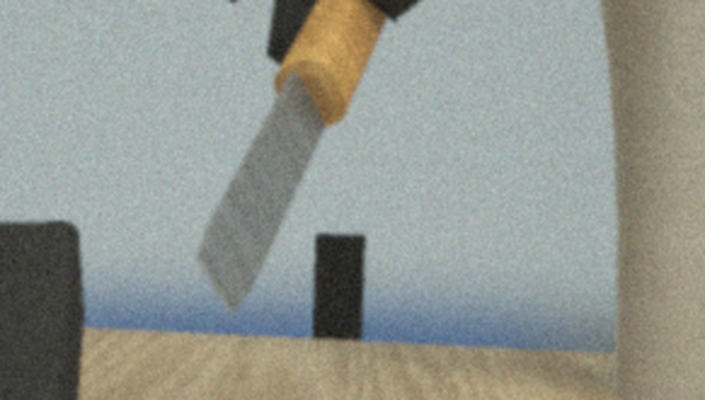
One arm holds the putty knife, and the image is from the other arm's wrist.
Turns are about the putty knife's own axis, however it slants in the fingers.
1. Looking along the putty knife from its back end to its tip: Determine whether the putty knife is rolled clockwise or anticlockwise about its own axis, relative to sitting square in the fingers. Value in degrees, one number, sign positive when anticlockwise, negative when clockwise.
18.7

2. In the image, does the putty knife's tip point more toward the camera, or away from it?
toward
